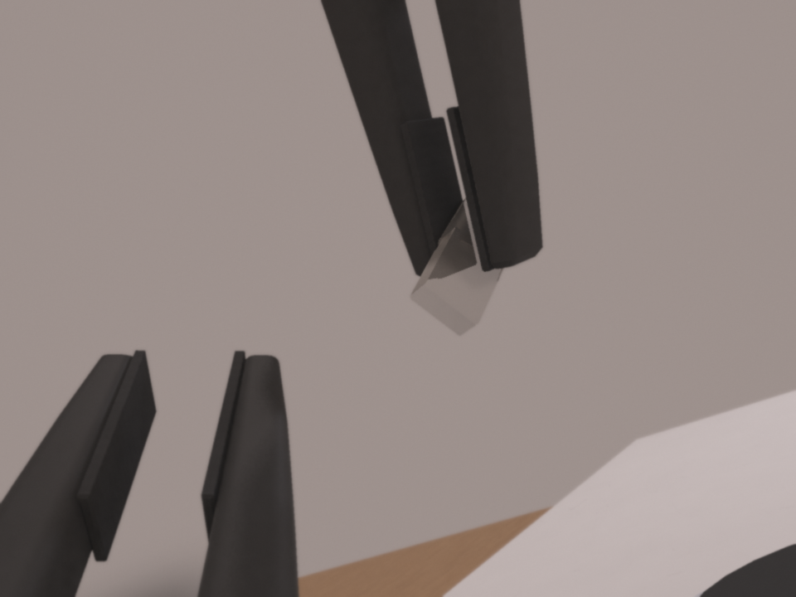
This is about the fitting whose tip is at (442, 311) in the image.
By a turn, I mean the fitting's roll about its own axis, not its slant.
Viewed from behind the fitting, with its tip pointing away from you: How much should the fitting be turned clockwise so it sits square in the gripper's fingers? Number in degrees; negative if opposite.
-25
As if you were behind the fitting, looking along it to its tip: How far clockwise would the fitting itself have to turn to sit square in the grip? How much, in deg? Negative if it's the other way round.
-25
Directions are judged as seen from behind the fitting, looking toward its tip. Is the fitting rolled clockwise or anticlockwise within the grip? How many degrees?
clockwise, 25 deg
